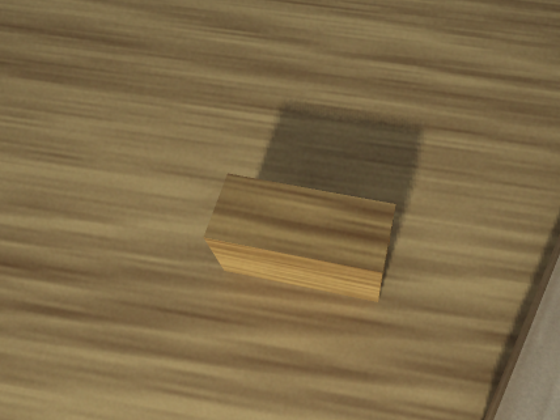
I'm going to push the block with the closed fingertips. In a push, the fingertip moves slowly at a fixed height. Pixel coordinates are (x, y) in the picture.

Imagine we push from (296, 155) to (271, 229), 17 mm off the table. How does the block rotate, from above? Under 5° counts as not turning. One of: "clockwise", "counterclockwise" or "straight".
counterclockwise
